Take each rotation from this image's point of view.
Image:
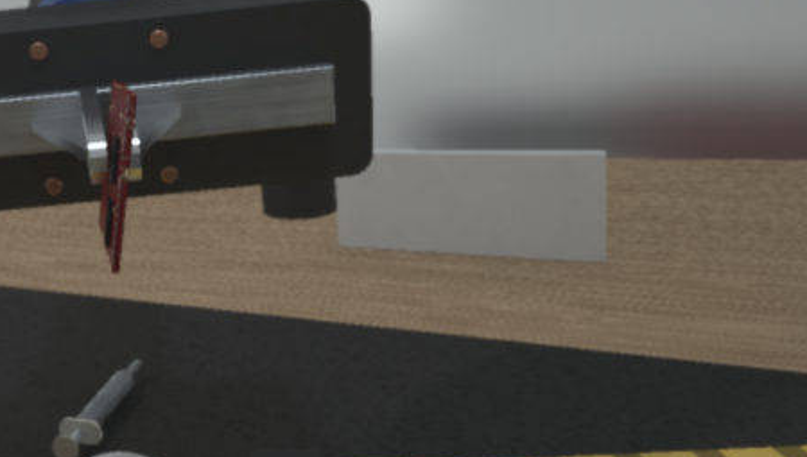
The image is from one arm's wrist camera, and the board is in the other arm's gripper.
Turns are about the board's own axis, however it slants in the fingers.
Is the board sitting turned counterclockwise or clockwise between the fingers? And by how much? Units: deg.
11° clockwise
